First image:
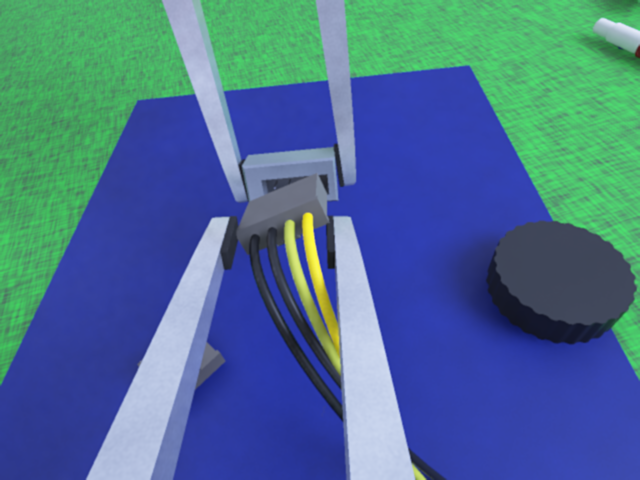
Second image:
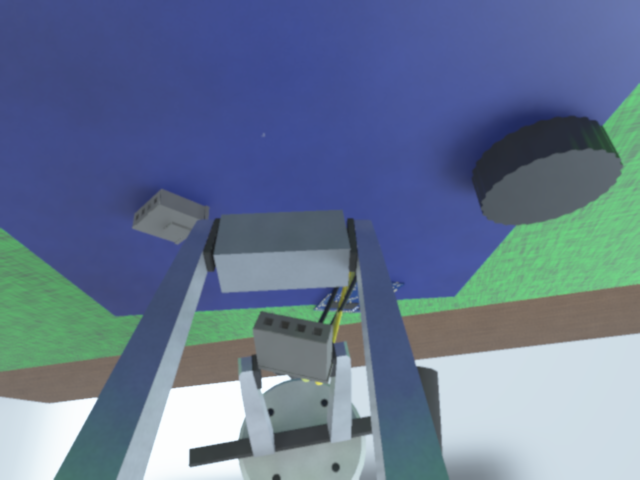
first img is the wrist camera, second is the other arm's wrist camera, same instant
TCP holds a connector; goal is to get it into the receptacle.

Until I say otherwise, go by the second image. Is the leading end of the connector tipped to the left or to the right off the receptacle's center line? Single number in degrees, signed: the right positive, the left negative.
0
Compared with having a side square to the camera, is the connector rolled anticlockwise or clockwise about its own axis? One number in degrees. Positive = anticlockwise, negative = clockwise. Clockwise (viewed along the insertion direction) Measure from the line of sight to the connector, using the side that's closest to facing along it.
20
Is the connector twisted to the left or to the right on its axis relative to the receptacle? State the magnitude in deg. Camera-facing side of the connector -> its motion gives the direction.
18 degrees left
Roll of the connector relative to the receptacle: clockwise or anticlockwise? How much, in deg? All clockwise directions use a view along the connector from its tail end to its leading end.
18 degrees anticlockwise
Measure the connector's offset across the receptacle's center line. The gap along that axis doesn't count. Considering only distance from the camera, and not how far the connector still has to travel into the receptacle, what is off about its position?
It is too close to the camera
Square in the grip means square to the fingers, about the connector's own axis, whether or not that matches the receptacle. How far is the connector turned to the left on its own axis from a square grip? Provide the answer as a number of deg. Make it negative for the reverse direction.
24
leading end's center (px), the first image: [287, 197]
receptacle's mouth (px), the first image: [295, 187]
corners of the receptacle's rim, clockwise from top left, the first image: [261, 180], [327, 174], [329, 194], [264, 200]
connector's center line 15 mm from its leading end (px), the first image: [284, 214]
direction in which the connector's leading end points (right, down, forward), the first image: [0.01, -0.48, 0.88]
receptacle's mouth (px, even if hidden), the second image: [290, 266]
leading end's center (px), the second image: [292, 326]
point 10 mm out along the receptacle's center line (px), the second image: [292, 287]
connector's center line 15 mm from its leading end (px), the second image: [294, 351]
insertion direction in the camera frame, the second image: [0.00, -0.77, -0.64]
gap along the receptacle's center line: 23.8 mm
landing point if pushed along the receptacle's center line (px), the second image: [289, 278]
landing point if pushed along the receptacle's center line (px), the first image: [292, 174]
